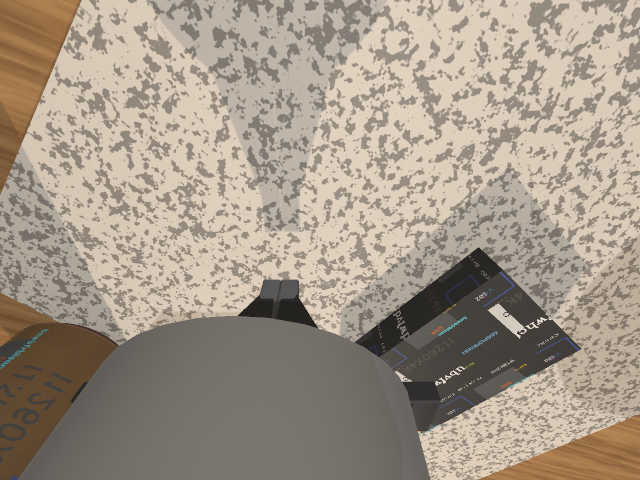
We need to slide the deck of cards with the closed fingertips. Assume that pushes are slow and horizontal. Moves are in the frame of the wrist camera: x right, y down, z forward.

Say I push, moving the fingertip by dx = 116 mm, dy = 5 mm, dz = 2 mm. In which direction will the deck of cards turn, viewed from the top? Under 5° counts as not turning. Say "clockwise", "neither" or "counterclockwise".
clockwise
